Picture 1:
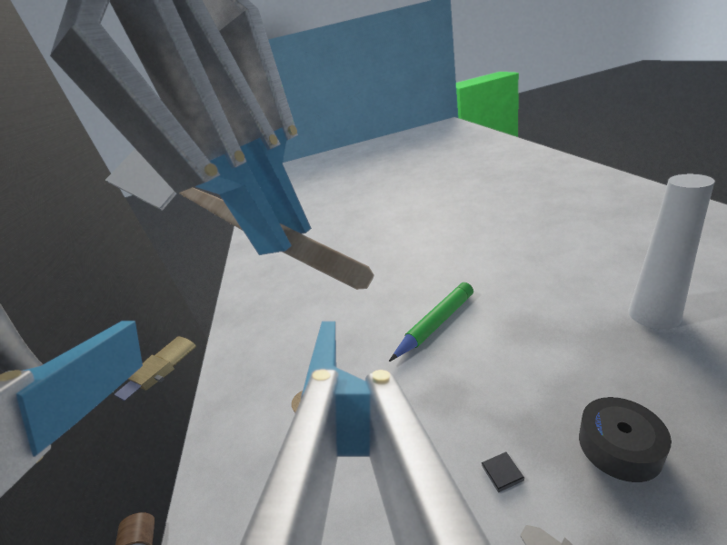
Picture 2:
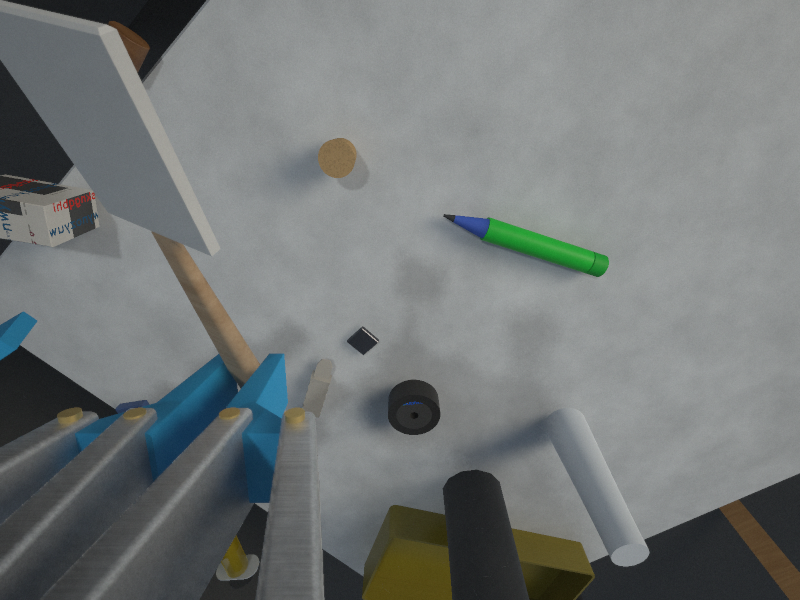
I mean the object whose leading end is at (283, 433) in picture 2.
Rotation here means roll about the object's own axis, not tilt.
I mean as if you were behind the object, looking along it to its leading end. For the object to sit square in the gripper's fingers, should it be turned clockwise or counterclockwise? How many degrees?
Counterclockwise, 26.9°
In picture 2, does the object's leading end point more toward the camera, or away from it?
Away
